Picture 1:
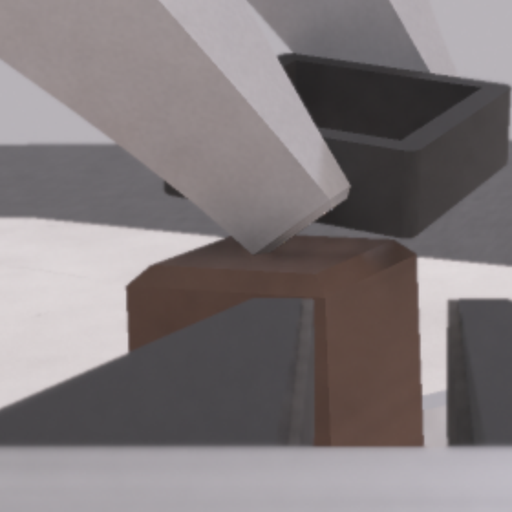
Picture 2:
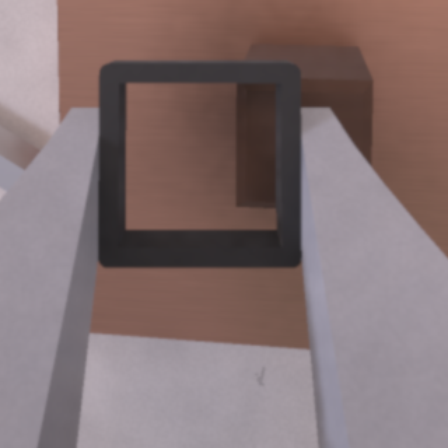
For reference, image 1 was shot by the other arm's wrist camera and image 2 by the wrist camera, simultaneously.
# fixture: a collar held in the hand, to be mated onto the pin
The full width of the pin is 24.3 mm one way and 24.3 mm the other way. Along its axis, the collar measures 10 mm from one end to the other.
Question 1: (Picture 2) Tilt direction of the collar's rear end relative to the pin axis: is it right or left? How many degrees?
right, 5°
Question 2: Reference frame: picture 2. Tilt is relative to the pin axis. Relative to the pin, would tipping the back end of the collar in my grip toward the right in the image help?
No
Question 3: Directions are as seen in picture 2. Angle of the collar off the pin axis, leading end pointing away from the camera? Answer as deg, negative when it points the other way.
9
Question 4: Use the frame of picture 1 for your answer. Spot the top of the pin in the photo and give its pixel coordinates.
(275, 251)
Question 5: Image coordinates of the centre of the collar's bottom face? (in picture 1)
(341, 178)
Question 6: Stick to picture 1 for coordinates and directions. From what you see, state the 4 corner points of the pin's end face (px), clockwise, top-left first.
(150, 264), (239, 232), (393, 239), (315, 273)
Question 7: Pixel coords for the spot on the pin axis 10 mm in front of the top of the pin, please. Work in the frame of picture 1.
(271, 163)
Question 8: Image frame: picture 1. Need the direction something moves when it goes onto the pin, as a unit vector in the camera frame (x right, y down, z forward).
[0.04, 1.00, 0.04]
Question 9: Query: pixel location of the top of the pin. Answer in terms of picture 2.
(303, 148)
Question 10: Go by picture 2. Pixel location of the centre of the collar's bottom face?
(201, 153)
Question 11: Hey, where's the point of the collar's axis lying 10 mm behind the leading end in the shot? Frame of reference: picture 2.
(200, 164)
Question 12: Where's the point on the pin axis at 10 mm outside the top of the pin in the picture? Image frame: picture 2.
(302, 167)
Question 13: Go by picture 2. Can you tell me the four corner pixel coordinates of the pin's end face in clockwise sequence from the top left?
(246, 90), (362, 94), (360, 206), (245, 200)
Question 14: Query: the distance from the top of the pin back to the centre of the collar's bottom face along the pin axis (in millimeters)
5.7 mm
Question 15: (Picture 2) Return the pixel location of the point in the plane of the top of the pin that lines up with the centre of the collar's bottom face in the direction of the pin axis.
(205, 143)
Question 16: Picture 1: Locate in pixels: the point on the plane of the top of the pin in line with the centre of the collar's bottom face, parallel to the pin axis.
(343, 225)
